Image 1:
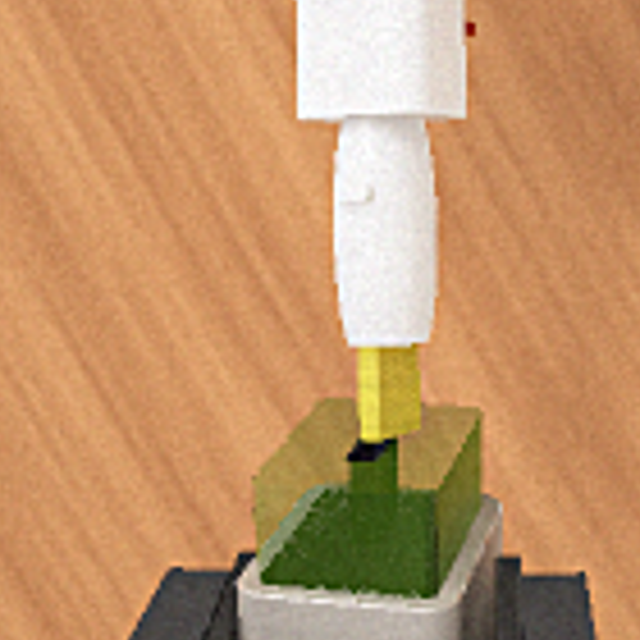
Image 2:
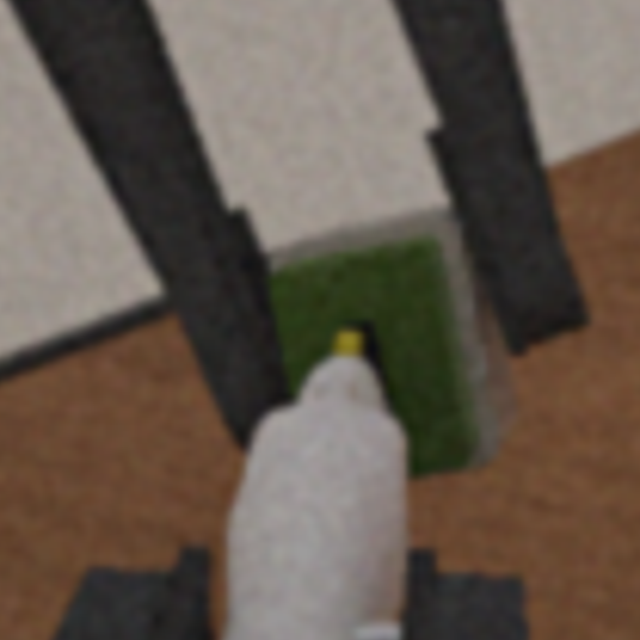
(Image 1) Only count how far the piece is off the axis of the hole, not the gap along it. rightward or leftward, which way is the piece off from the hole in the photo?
rightward

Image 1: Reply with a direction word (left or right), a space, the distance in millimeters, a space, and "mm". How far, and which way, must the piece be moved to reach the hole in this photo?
left 1 mm

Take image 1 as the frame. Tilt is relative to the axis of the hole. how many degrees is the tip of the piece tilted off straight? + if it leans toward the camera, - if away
+13°

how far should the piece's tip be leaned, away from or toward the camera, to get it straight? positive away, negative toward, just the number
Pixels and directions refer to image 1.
+13°
